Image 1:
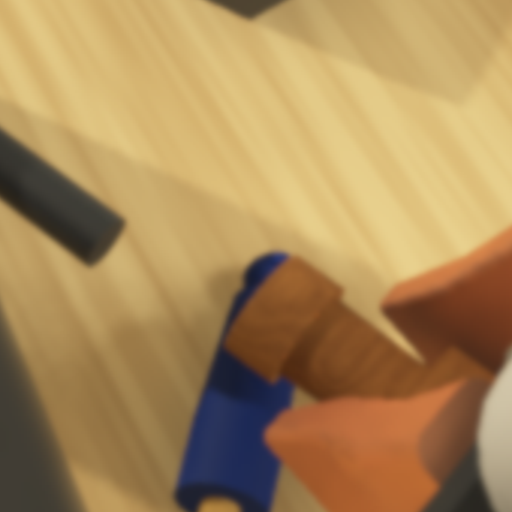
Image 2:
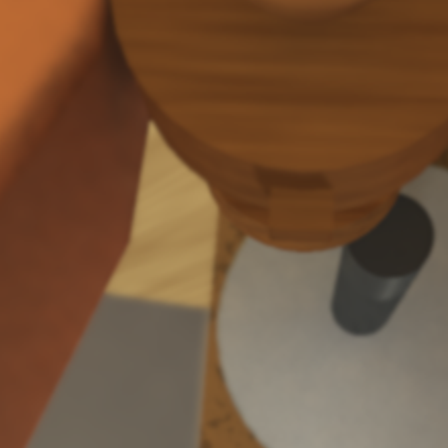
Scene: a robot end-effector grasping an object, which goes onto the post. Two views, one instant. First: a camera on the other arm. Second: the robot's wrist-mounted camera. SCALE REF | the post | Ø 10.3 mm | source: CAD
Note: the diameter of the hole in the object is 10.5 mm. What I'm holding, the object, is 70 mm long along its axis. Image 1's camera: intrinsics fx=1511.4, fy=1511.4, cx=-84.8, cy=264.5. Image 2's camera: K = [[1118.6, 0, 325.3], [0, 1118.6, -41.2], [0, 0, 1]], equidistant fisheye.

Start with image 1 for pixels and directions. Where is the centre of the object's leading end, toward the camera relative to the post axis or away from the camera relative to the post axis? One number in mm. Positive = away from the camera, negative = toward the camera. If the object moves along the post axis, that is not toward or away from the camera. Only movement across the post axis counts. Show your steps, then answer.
Image 1: leading end at [260, 301], post at [106, 243]
Image 2: leading end at [304, 151], post at [390, 234]
Let g be the gap along the axis, d the offset away from image 1's camera, and s the offset downward in image 1
s ≈ -7.5 mm
In image 1 it looks 26.0 mm out along the axis: 0.97 g + 0.25 d = 26.0
In image 2 it looks -10.4 mm across the axis (right is positive): -0.77 d + 0.64 s = -10.4
Solving: g = 24.9 mm, d = 7.3 mm
Answer: 7.3

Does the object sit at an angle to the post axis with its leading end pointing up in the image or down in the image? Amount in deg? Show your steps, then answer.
Leading end at [260, 301]
20 mm back along its center line: [361, 375]
If it were straight, that would be at [361, 375]
The difference has a component of 0.0 px up in the image
At about 6.24 px/mm, that's 0.0 / 6.24 = 0.0 mm
Its rear end leans asin(0.0 / 20) = 0° that way
Answer: 0°
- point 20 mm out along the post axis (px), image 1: [202, 314]
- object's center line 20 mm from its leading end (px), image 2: [306, 82]
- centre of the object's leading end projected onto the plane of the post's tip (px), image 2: [303, 210]
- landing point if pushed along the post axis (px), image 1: [142, 214]
